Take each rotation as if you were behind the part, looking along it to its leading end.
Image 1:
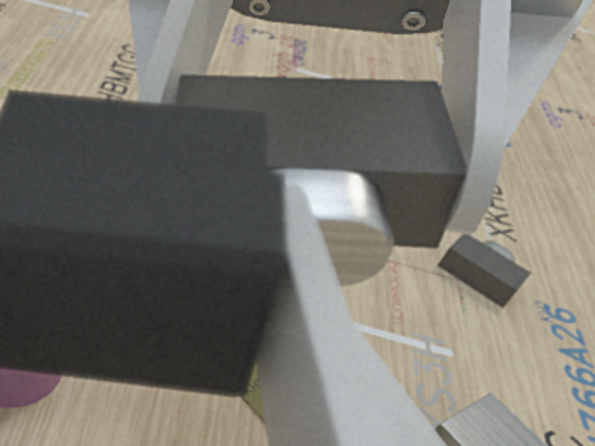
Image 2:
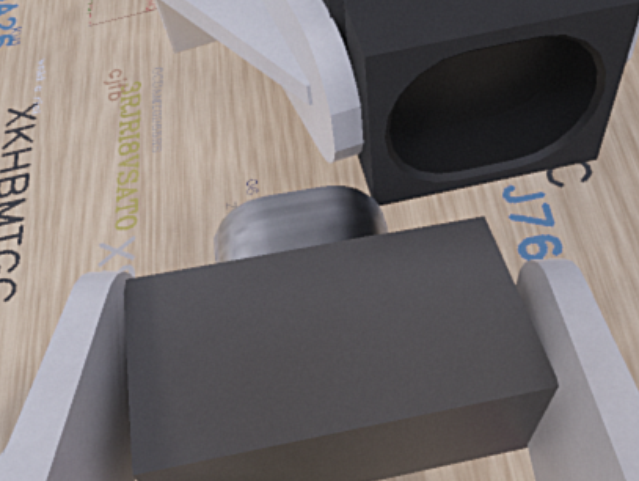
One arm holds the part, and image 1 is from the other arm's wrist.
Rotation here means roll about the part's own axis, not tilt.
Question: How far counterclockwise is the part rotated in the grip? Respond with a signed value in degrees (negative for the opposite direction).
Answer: 0
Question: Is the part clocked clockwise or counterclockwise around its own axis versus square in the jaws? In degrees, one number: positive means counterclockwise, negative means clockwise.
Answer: 0
